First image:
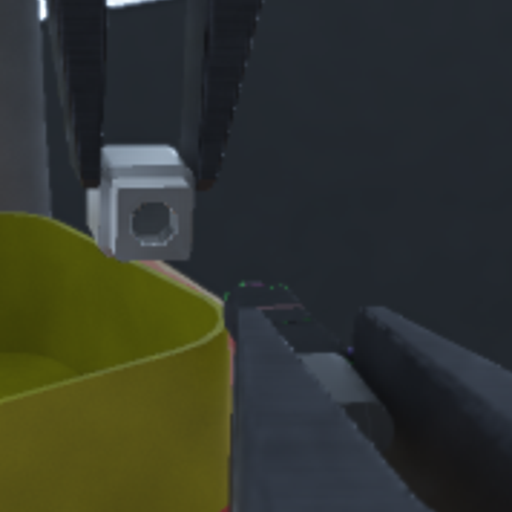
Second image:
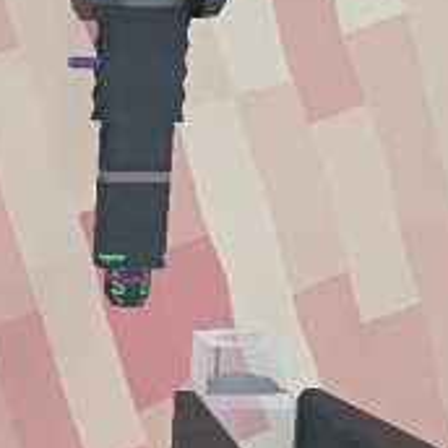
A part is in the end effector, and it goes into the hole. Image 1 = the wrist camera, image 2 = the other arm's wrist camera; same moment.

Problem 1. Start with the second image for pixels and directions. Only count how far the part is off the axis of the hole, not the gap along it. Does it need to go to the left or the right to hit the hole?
right
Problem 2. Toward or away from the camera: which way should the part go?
Toward the camera
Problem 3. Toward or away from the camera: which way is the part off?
Away from the camera
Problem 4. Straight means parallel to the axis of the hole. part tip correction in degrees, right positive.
1.9
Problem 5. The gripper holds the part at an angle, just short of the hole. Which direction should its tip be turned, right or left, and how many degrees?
Right, 1.9 degrees
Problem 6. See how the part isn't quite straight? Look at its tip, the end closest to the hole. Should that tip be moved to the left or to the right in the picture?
Right
